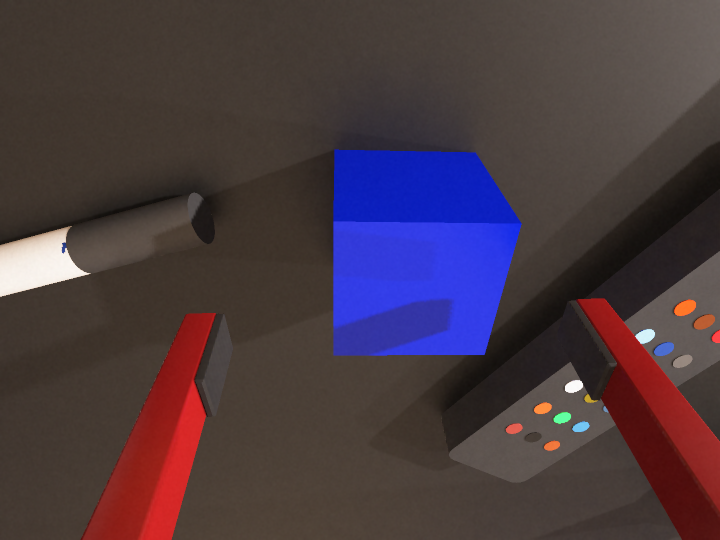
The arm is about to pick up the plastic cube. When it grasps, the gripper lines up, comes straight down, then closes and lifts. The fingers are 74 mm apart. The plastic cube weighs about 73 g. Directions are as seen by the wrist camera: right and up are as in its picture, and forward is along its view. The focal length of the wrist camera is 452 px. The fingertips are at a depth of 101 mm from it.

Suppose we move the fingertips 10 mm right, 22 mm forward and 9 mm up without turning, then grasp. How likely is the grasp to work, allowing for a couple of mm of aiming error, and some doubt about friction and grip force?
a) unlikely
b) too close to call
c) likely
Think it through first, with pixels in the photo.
Open fingertips: (289, 287) and (561, 278)
Their height above the table: 36 mm
Way in: clear.
The fingers overlap it by 7 mm from their tips.
Width at the pads: 42 mm
Once gripped, the pads press on it head-on.
Weight: about 73 g
Center of mass: (407, 249), 2 mm horizontally from the middle of where it's gripped
The pads can hold that.
Answer: c

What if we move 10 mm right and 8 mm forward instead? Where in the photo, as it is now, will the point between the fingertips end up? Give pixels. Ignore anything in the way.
(434, 321)

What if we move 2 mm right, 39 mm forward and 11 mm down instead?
(393, 343)

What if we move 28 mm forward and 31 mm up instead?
(388, 202)
